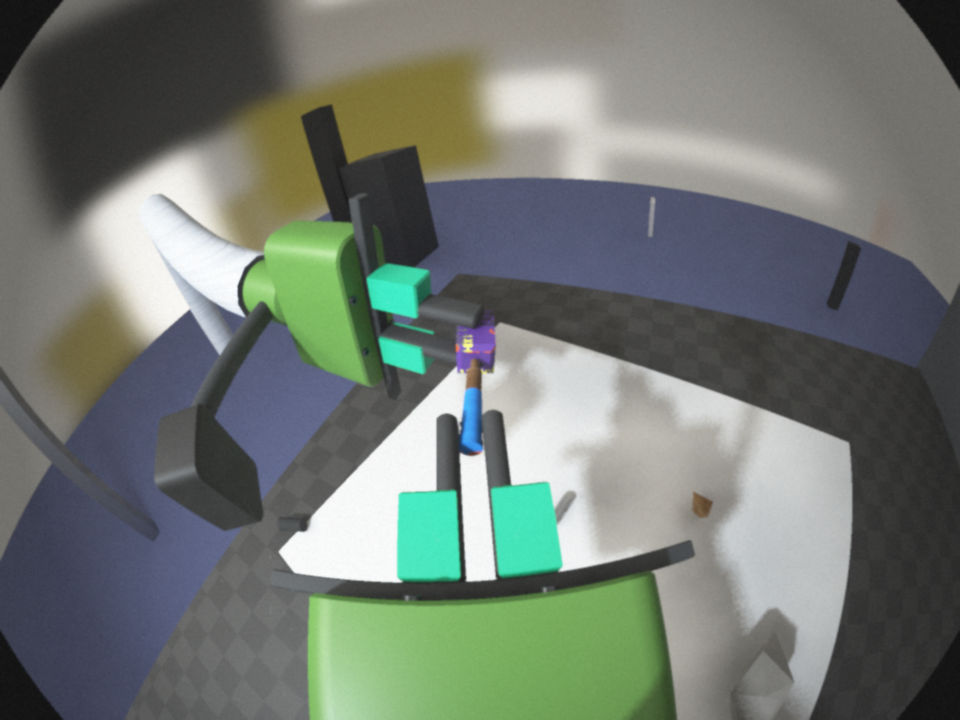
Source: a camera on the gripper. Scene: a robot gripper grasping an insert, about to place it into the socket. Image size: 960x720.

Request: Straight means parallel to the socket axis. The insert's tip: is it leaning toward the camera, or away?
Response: away

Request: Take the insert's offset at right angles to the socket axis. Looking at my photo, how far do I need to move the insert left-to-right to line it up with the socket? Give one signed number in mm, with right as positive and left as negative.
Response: +1.5 mm

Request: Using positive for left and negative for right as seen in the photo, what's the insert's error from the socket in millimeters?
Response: +1.5 mm

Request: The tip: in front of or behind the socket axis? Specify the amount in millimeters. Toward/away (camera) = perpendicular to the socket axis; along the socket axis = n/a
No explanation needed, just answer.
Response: In front, 4.0 mm

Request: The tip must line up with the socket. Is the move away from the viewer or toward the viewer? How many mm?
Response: Away, 4.0 mm

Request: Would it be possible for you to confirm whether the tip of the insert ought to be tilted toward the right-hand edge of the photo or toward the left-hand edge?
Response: It ought to be tilted toward the left-hand edge.

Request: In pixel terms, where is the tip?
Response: [475, 361]

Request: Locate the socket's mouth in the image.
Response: [478, 365]

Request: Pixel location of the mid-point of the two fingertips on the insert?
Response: [470, 420]

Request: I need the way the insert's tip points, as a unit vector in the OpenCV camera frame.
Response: [0.02, -0.63, 0.78]

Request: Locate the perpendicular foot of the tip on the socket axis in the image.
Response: [478, 367]

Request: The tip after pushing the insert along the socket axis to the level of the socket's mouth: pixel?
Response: [475, 358]
